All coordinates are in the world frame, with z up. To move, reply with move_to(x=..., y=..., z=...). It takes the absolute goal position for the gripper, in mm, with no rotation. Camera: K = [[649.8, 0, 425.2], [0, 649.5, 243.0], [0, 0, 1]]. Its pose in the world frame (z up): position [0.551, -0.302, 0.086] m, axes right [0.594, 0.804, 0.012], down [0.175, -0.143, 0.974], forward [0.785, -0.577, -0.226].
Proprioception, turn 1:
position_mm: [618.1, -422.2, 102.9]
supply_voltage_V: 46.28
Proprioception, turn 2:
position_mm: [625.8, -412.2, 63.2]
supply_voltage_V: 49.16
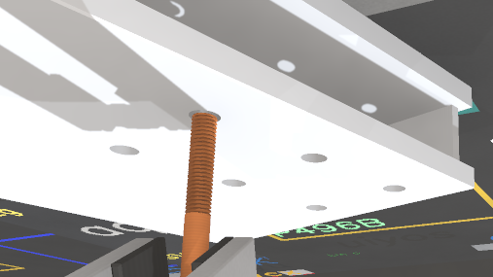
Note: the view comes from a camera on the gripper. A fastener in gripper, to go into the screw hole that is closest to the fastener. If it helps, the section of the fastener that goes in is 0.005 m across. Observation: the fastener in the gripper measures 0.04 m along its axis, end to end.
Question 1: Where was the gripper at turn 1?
[618.1, -422.2, 102.9]
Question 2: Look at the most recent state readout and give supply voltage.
49.16 V
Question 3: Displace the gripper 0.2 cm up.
move_to(x=625.8, y=-412.2, z=65.2)
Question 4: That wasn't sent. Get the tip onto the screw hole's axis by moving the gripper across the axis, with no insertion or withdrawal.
move_to(x=625.8, y=-412.2, z=63.2)
